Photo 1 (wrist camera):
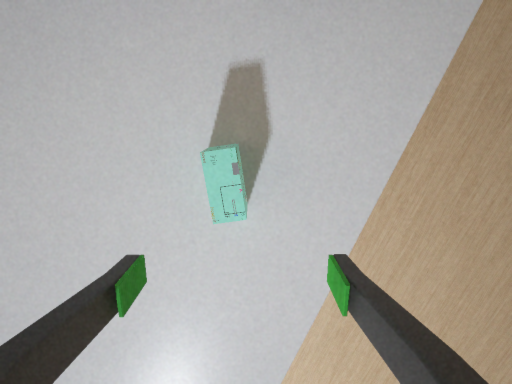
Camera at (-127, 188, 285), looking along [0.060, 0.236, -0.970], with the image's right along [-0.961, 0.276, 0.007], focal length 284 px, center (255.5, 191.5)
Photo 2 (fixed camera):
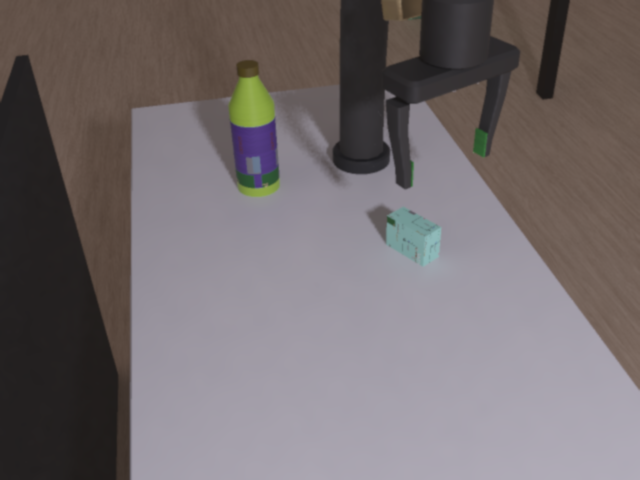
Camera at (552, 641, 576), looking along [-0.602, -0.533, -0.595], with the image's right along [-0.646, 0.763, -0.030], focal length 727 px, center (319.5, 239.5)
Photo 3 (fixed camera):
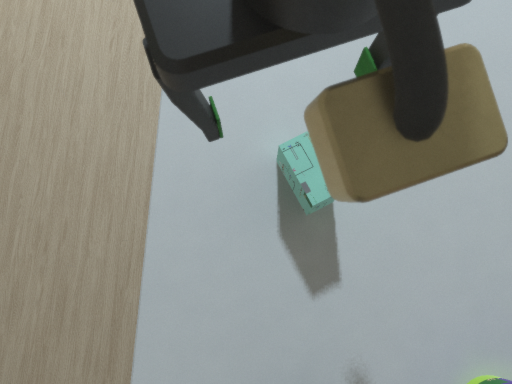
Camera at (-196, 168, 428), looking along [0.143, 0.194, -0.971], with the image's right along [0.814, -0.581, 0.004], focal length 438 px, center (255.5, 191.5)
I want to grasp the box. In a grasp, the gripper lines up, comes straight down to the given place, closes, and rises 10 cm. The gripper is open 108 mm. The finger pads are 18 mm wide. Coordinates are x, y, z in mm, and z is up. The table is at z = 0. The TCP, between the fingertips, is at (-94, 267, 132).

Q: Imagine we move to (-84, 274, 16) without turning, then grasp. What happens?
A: It slips out as the fingers close.

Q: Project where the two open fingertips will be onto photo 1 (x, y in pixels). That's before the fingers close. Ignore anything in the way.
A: (182, 218) and (290, 218)

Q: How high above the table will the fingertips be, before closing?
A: 16 mm

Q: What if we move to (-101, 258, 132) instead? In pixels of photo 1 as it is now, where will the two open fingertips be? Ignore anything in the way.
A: (151, 251) and (335, 251)

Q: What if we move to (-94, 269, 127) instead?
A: (150, 266) and (326, 266)

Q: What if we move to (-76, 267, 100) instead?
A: (139, 251) and (291, 251)
